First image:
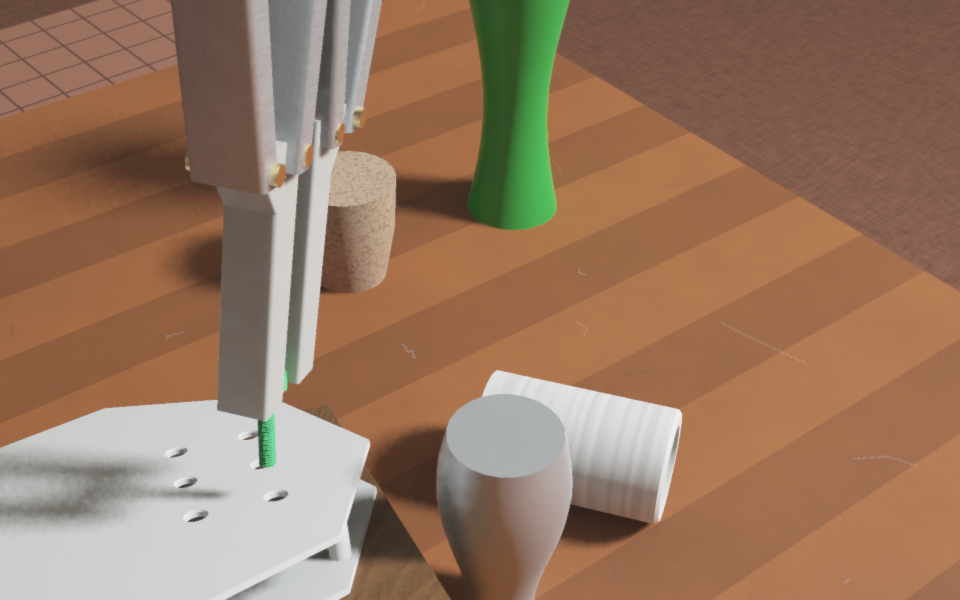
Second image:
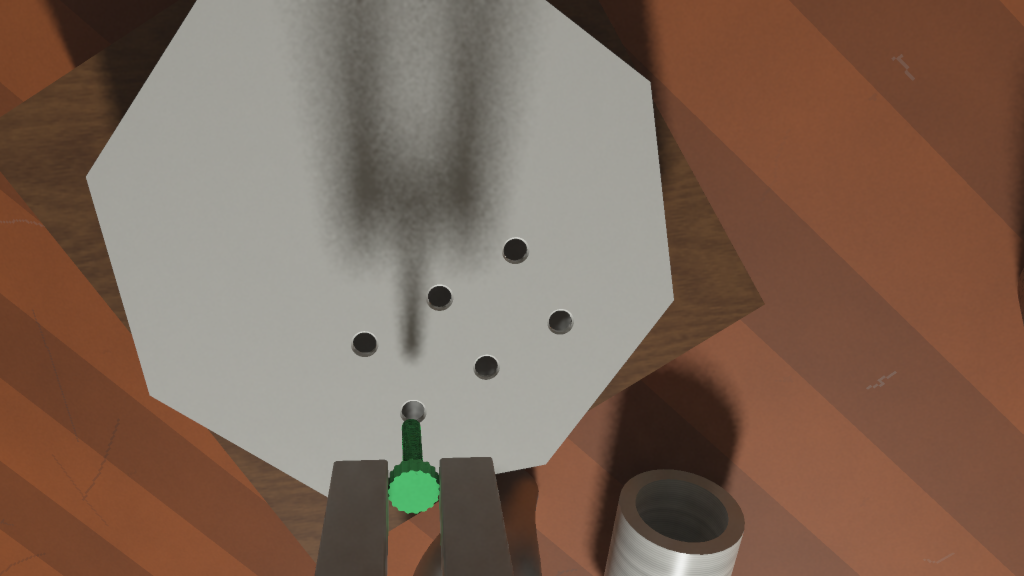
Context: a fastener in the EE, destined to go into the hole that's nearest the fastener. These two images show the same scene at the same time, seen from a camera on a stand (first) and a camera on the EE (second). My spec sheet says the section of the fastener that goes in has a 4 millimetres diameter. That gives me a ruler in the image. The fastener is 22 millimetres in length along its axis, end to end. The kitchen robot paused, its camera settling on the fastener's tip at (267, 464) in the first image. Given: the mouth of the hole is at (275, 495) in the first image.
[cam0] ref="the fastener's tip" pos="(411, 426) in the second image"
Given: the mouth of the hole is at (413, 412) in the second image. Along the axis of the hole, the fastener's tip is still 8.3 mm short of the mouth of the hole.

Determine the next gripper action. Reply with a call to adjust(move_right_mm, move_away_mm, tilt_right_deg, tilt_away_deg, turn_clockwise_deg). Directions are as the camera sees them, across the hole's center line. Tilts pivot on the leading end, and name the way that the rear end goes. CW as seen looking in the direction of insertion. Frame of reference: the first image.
adjust(0.6, 0.2, -7, 2, 0)

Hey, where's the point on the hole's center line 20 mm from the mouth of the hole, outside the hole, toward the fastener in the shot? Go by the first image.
(261, 416)

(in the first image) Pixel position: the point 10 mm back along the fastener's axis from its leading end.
(266, 424)

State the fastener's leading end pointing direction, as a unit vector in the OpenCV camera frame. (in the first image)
[-0.03, 0.94, 0.34]

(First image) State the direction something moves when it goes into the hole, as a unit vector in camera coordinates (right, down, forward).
[0.11, 0.94, 0.33]

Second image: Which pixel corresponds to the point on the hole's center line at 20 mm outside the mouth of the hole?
(413, 454)

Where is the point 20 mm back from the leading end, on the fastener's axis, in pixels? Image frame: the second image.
(413, 484)

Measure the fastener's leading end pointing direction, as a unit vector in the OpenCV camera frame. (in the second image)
[-0.12, -0.40, 0.91]

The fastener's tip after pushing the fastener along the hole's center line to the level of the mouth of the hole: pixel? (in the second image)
(411, 410)

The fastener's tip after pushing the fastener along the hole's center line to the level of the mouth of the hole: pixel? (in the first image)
(273, 496)
